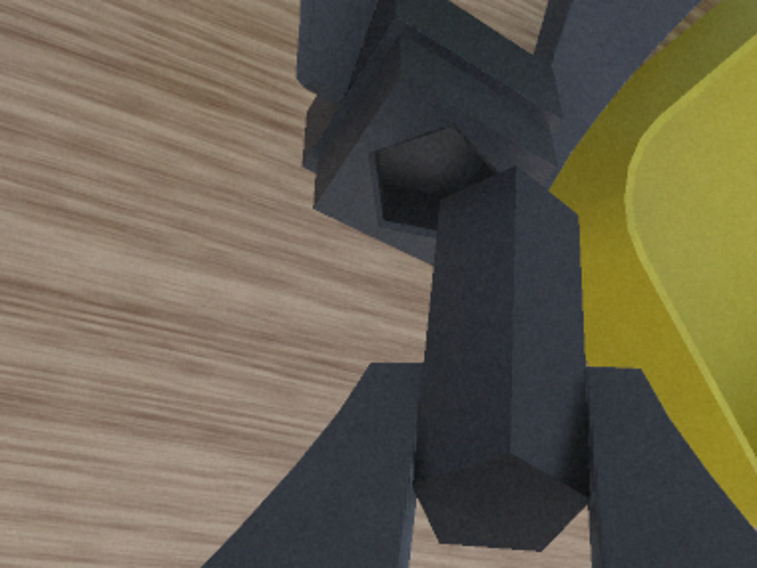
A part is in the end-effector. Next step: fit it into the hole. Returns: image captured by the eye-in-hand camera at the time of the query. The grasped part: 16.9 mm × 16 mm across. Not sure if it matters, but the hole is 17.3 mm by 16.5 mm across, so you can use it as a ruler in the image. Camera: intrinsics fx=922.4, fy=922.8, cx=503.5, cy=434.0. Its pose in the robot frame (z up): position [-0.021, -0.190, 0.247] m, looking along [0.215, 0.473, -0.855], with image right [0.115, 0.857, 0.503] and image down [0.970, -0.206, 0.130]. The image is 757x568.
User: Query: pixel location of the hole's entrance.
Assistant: (434, 188)

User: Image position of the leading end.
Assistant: (507, 225)

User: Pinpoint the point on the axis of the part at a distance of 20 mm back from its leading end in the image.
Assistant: (503, 342)

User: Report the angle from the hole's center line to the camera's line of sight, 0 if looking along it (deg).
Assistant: 36.3

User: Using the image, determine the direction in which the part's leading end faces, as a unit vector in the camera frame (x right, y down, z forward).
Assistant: [0.02, -0.78, 0.62]

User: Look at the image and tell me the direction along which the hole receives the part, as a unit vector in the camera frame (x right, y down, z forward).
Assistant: [-0.08, -0.78, 0.62]

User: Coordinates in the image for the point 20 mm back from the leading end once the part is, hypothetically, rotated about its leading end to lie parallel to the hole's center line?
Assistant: (522, 341)

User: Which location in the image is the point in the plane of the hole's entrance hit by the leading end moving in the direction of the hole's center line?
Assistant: (499, 167)

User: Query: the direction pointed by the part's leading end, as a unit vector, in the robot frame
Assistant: [-0.62, 0.47, -0.62]

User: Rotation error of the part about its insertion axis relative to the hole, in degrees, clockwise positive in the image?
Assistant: -11.0

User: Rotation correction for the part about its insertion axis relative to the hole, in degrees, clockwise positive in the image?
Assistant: +11.0

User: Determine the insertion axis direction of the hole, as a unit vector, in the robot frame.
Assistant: [-0.63, 0.38, -0.67]

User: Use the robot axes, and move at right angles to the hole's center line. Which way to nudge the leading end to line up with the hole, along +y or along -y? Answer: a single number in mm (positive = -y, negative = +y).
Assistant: 7

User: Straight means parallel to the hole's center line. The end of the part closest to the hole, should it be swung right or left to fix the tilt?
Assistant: It should be swung left.

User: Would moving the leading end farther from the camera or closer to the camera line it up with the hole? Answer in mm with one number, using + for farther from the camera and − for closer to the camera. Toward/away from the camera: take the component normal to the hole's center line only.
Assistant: 2

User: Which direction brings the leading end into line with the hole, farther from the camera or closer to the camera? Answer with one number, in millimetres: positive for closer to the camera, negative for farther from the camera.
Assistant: -2
